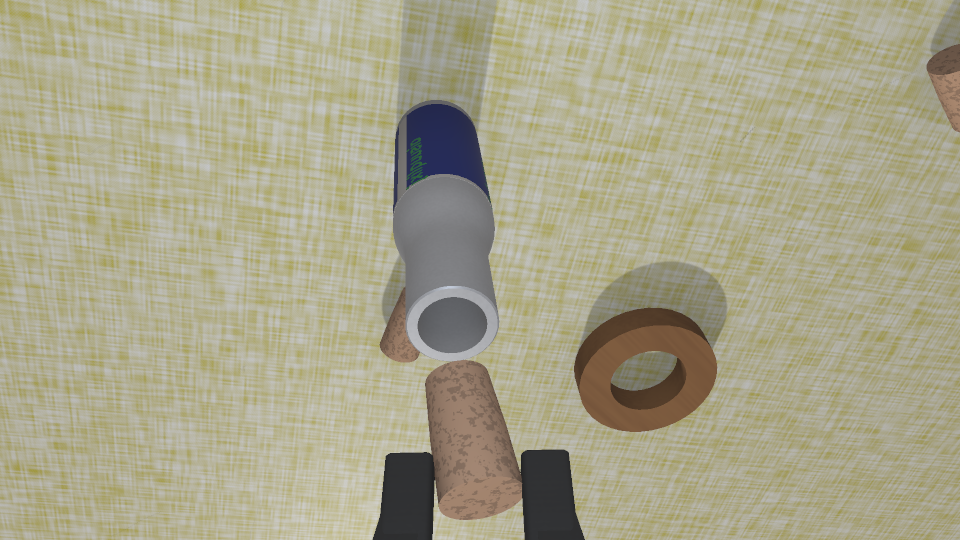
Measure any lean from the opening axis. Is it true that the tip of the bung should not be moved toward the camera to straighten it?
Yes
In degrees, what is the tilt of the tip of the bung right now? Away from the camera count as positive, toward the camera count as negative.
-14°
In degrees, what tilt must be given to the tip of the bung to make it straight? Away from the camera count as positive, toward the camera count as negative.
+14°
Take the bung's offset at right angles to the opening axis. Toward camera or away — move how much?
1.5 mm toward the camera.
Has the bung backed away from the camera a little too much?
Yes
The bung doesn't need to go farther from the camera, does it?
No, it doesn't.
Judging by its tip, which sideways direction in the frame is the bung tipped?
Left
